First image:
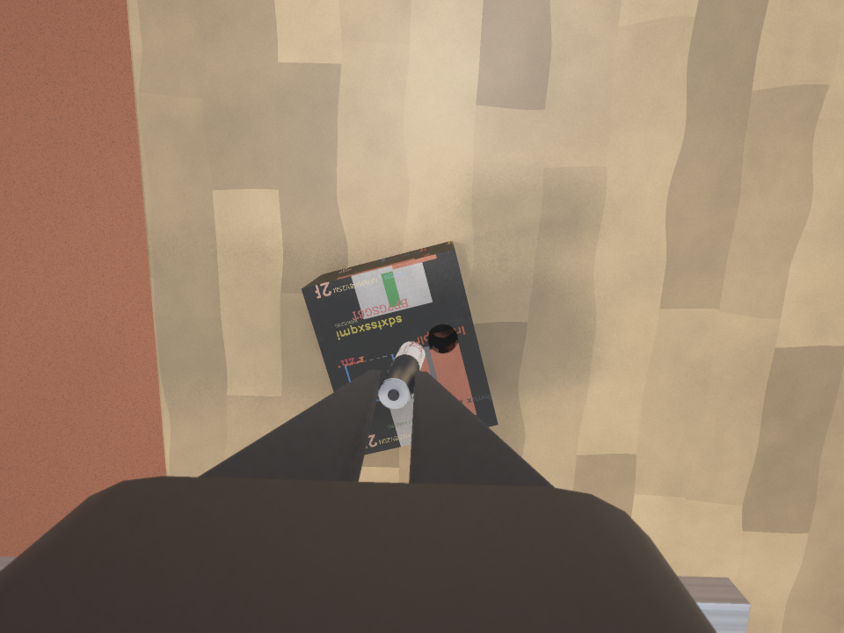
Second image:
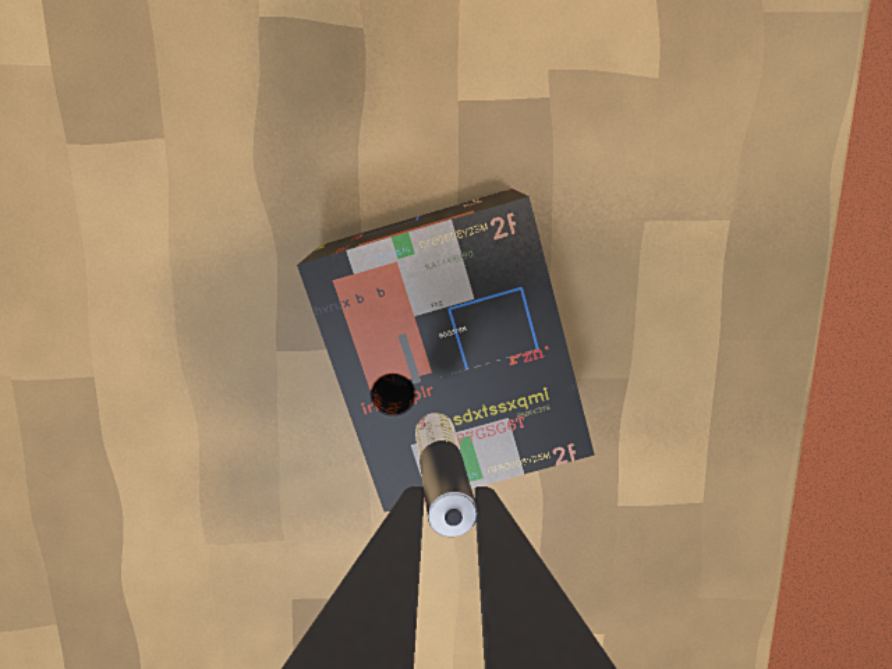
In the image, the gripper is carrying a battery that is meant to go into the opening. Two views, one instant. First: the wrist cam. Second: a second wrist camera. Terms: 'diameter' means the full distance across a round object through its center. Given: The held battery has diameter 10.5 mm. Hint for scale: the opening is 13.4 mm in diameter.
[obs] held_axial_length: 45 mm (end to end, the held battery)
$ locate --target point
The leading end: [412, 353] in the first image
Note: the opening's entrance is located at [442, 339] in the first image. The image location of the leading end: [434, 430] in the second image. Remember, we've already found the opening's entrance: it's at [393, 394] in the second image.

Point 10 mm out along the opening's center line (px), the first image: [443, 345]
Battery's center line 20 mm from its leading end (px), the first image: [404, 369]
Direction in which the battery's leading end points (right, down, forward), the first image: [0.12, -0.21, 0.97]
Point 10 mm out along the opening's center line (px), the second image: [391, 406]
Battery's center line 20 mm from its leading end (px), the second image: [441, 463]
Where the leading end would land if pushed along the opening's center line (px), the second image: [434, 396]
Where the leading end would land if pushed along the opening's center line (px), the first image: [414, 336]
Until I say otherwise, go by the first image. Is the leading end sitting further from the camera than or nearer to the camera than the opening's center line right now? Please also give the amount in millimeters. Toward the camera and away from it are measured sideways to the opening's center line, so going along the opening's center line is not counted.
1 mm nearer
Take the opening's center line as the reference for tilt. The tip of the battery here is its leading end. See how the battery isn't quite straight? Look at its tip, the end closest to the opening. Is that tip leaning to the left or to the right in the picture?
Right
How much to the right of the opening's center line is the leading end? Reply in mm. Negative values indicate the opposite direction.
-13
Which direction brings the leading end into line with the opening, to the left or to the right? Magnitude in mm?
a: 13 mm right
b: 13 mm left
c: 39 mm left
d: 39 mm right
a
